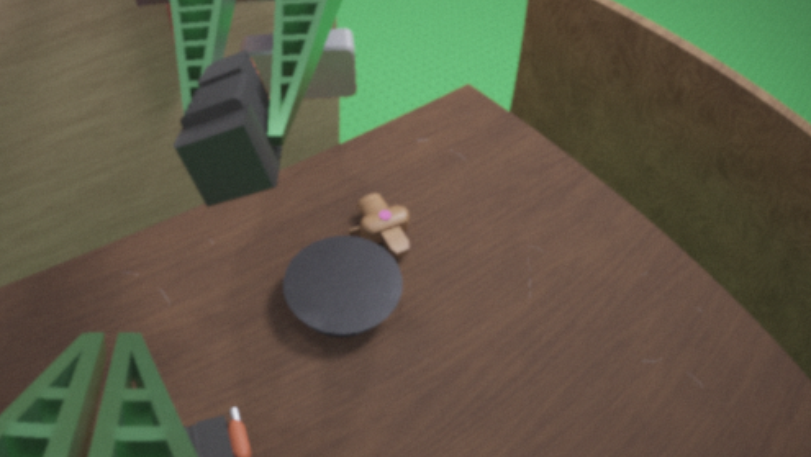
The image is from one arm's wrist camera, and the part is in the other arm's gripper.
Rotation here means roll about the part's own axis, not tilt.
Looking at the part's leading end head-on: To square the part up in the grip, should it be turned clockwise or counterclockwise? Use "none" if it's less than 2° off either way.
clockwise
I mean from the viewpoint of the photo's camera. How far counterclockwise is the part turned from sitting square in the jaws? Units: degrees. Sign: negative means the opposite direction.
19
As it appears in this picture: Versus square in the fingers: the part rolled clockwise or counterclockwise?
counterclockwise
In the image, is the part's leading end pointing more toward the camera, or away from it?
toward
